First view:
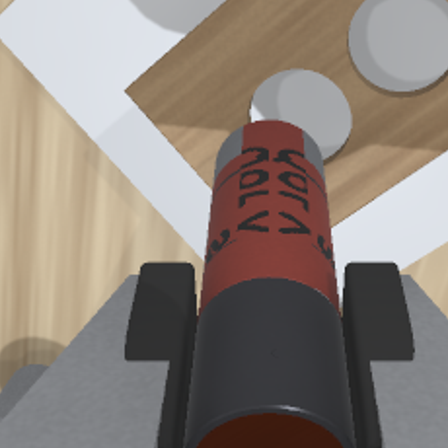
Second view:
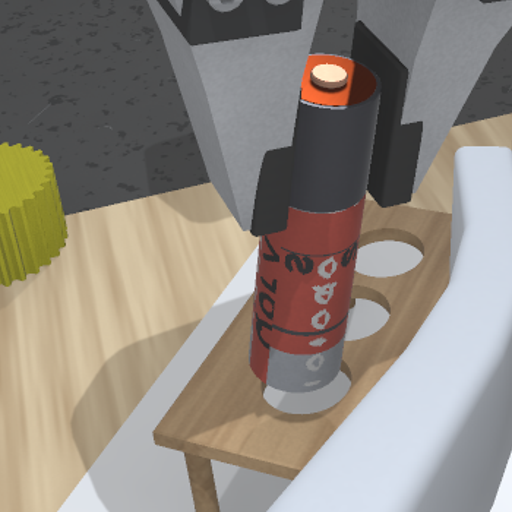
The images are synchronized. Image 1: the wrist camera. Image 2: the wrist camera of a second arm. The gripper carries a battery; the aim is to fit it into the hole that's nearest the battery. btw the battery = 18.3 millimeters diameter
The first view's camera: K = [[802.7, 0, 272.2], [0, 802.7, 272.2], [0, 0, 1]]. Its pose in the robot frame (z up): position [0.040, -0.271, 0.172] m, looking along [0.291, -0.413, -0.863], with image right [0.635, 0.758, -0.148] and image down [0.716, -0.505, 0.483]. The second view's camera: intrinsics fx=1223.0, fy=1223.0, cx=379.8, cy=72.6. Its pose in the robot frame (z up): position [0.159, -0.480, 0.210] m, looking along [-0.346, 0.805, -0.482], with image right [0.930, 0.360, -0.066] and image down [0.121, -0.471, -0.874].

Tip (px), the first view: (269, 168)
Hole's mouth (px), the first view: (298, 121)
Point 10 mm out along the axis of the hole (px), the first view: (291, 140)
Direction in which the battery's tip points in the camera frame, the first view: [0.00, -0.59, 0.81]
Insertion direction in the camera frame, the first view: [0.15, -0.48, 0.86]
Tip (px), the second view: (294, 360)
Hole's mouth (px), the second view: (306, 381)
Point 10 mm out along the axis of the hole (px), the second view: (301, 343)
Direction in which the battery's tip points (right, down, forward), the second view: [-0.12, 0.85, 0.51]
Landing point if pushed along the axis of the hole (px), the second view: (300, 401)
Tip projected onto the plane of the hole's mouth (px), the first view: (278, 145)
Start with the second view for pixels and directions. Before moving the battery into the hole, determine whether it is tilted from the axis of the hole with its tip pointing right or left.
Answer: Left
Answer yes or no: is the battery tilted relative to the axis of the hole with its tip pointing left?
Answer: Yes
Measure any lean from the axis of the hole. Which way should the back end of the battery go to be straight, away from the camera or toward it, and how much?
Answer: Away from the camera, 3 degrees.
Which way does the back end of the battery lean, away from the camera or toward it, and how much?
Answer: Toward the camera, 3 degrees.
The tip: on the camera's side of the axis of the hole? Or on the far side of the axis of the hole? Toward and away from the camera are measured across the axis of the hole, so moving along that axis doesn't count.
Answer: Camera's side
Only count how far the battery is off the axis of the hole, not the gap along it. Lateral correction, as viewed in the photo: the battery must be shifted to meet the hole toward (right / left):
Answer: Right
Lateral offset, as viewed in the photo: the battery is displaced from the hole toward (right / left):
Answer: Left
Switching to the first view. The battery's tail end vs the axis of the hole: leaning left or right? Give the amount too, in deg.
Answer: Right, 11 degrees
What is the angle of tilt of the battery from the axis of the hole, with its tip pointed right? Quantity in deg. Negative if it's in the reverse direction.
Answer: -11
